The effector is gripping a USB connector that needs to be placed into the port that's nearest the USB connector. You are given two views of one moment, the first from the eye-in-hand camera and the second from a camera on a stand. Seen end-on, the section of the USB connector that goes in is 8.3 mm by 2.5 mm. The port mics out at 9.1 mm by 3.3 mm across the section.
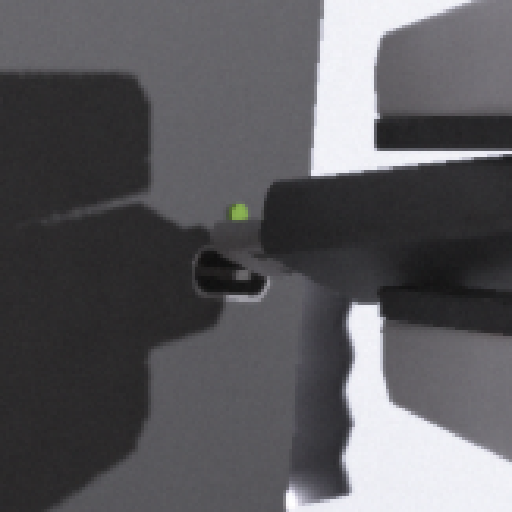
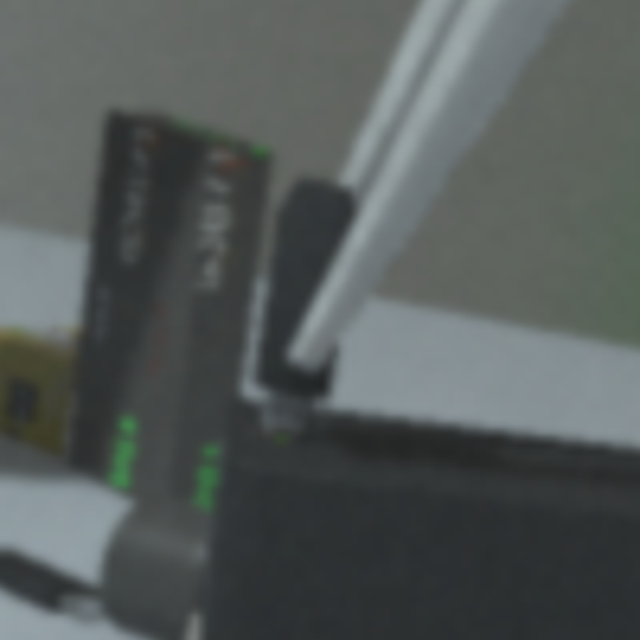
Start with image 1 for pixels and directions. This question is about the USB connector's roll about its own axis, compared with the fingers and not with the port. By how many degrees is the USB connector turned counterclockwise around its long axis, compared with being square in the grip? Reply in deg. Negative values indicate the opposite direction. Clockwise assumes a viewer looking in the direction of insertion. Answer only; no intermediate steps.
-23
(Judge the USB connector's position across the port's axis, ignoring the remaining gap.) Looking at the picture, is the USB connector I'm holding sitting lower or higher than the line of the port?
higher
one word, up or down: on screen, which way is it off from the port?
up
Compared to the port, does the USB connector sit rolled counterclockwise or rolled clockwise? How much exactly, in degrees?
clockwise, 15 degrees
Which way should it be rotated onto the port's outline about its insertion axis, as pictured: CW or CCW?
CCW
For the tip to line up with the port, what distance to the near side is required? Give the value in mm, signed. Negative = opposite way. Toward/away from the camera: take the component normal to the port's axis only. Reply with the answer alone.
-0.6
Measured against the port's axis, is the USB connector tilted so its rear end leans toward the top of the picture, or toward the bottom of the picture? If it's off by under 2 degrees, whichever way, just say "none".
up
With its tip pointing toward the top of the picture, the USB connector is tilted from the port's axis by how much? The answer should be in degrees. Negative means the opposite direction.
-7
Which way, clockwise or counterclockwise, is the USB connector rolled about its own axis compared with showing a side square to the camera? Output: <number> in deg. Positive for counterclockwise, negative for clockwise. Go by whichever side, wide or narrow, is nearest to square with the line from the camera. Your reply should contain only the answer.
-22
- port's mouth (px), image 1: [231, 273]
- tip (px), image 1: [241, 250]
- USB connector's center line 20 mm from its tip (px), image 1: [461, 231]
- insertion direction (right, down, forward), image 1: [-0.79, 0.02, 0.61]
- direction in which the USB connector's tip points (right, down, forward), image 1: [-0.79, 0.13, 0.60]
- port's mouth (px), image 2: [280, 433]
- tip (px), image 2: [285, 428]
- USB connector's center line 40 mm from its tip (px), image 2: [318, 211]
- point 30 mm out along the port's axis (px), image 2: [303, 267]
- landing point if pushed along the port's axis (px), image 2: [284, 436]
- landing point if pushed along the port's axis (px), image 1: [228, 249]
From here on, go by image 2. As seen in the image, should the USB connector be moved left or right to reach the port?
Left
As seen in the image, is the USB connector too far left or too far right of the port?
Too far right
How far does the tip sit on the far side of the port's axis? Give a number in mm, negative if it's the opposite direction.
-1.8
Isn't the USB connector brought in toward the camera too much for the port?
Yes
